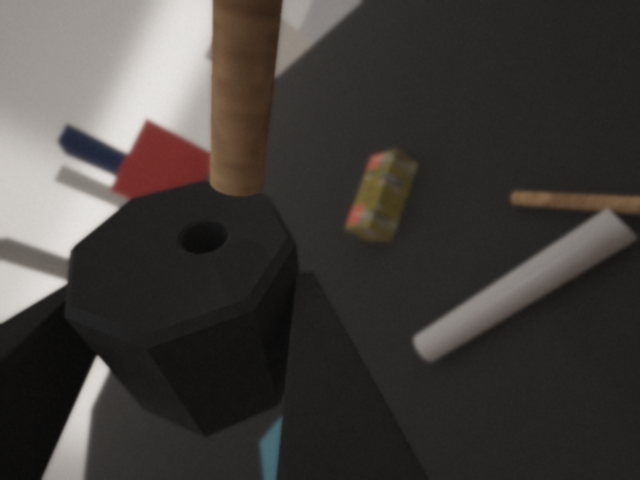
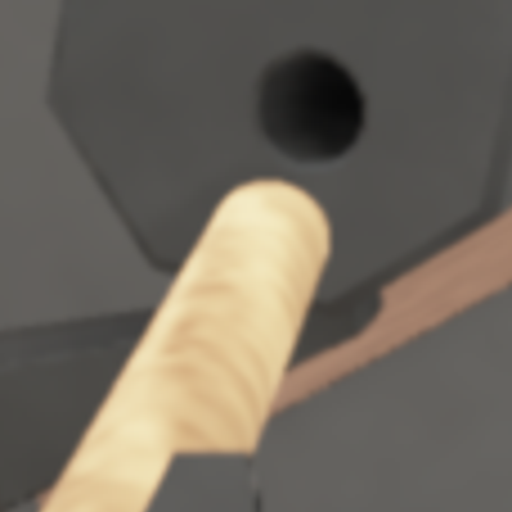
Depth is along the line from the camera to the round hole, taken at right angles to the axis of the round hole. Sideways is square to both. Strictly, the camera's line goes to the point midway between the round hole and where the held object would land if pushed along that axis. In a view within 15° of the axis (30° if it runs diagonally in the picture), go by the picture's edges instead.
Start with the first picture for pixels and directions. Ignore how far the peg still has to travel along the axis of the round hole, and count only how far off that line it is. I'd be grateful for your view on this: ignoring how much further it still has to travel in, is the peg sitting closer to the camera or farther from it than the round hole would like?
closer

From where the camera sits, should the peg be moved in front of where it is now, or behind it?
behind

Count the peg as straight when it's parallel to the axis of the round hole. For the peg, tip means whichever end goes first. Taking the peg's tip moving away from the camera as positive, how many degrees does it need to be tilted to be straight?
2°

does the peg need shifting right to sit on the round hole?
no

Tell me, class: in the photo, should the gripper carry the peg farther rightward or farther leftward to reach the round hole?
It should carry it farther leftward.

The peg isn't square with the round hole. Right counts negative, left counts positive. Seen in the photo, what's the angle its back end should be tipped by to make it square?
14°

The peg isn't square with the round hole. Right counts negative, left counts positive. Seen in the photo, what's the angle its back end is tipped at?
-14°
